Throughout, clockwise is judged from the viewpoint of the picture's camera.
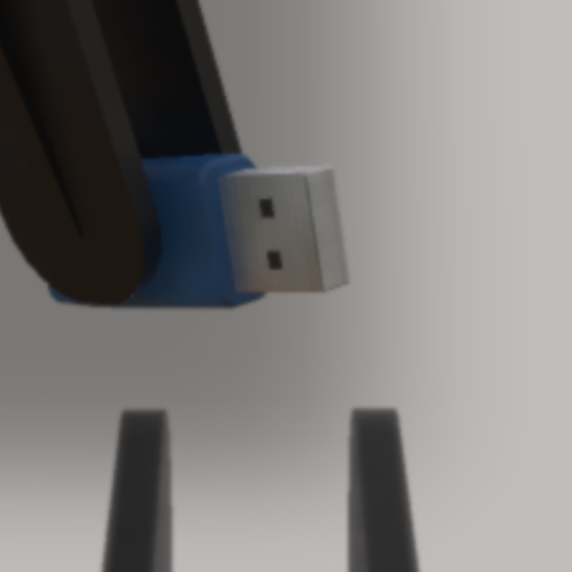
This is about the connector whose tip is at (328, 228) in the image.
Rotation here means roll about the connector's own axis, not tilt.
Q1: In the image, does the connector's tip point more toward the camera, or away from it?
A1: toward

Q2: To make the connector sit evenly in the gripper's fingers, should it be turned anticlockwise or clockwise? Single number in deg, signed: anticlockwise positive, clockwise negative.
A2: 14.4
